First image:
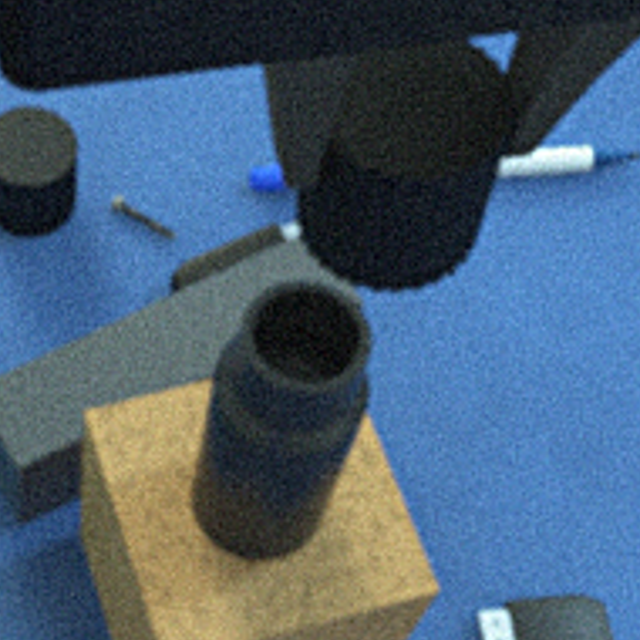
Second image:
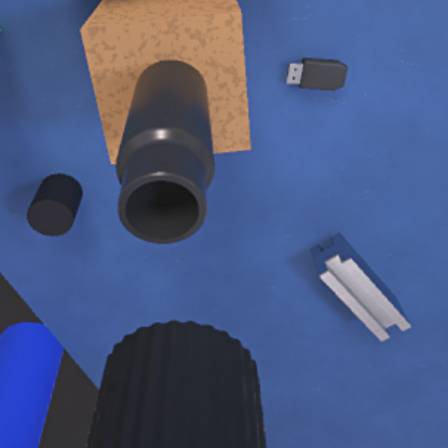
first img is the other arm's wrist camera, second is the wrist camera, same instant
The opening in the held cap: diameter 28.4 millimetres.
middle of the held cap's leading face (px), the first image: (386, 217)
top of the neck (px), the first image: (306, 334)
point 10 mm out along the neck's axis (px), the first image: (314, 310)
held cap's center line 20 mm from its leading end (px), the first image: (403, 144)
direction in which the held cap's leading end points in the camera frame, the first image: [0.04, 0.48, 0.88]
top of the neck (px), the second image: (162, 210)
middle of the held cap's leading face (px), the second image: (181, 377)
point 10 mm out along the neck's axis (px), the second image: (160, 234)
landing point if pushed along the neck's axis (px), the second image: (183, 221)
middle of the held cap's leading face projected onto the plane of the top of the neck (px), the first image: (341, 349)

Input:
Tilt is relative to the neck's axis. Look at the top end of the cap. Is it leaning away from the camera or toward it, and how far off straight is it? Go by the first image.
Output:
Away from the camera, 2 degrees

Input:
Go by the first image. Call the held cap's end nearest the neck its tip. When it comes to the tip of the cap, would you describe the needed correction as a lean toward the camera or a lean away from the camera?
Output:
Away

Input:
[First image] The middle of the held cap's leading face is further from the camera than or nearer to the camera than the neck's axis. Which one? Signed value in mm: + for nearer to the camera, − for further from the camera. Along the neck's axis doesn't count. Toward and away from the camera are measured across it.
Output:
0.8

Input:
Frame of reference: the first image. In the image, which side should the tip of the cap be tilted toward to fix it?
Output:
Left

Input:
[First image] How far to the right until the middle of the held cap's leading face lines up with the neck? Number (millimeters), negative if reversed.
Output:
-7.6

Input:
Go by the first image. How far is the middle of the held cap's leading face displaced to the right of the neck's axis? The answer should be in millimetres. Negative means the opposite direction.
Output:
7.6

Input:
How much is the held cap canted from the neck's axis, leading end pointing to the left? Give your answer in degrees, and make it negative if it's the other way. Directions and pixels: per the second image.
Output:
-3

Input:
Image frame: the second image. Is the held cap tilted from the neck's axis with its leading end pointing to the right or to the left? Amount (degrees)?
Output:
3° right
